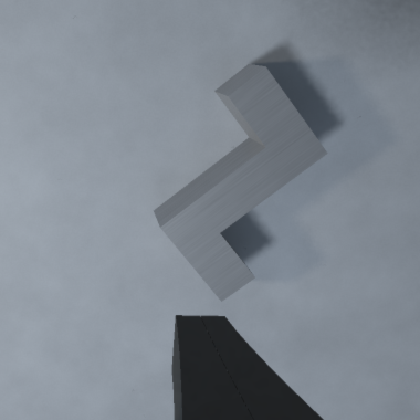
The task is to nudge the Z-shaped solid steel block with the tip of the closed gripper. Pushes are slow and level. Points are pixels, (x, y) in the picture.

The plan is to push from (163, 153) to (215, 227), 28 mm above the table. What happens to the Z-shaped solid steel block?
It slides, and turns counterclockwise by about 30° (seen from above).

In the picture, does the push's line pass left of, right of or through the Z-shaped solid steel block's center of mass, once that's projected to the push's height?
Left of it

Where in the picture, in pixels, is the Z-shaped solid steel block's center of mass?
(234, 183)
